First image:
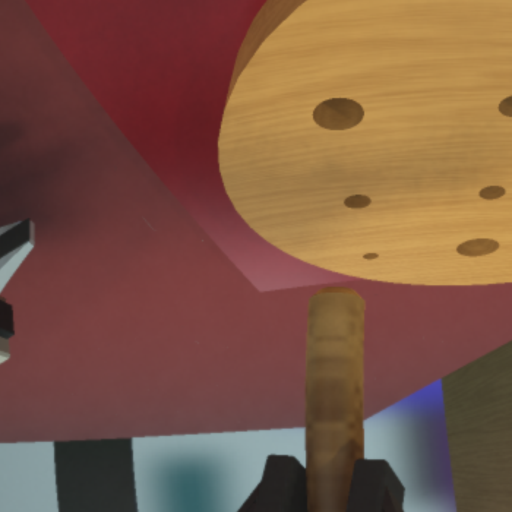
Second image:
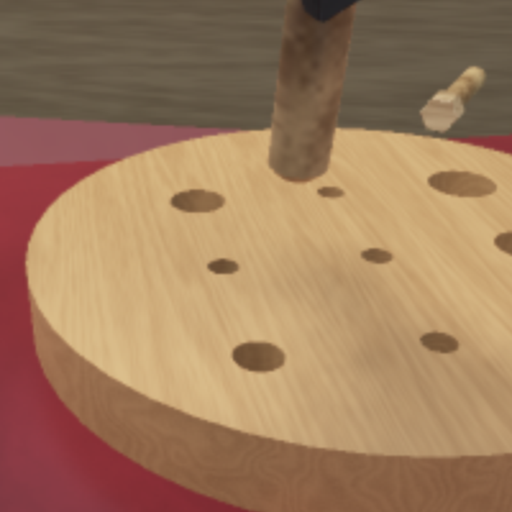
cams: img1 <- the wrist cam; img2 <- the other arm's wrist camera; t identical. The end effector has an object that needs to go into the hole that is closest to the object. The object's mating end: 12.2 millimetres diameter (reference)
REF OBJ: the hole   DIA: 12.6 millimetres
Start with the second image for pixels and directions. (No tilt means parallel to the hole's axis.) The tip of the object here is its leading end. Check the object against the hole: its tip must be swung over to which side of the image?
Right
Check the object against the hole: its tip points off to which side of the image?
Left
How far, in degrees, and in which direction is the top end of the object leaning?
2° to the right
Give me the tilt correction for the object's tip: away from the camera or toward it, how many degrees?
Toward the camera, 4°
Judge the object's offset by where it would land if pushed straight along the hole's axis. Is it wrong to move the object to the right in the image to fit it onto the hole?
Yes
